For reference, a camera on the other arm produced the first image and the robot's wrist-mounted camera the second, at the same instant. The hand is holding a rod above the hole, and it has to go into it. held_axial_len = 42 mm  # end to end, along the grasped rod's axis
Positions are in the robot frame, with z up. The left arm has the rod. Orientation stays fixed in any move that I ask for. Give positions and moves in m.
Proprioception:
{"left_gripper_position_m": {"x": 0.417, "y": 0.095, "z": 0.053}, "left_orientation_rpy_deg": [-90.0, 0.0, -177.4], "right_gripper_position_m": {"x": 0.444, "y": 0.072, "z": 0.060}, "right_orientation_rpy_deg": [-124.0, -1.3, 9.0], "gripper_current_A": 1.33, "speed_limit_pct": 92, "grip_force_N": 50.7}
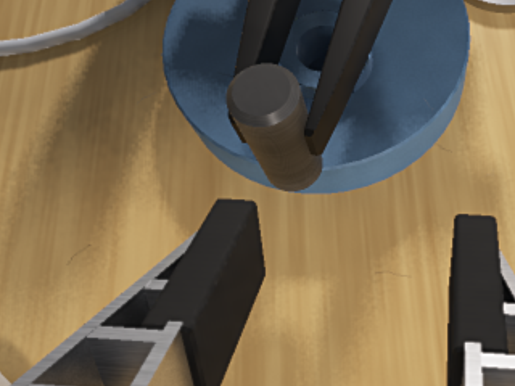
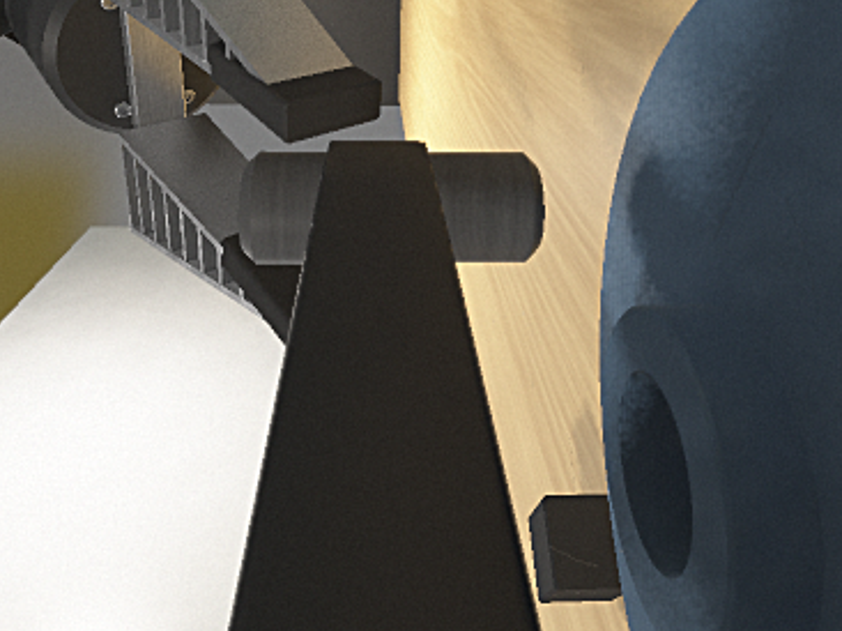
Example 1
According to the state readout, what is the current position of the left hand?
{"x": 0.417, "y": 0.095, "z": 0.053}
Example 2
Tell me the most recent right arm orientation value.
[-124.0, -1.3, 9.0]
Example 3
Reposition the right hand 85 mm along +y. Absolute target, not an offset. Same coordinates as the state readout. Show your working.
Now at {"x": 0.444, "y": 0.072, "z": 0.060}
Move by {"x": 0.000, "y": 0.085, "z": 0.000}
x: 0.444 + 0.000 = 0.444
y: 0.072 + 0.085 = 0.157
z: 0.060 + 0.000 = 0.060
So: {"x": 0.444, "y": 0.157, "z": 0.060}
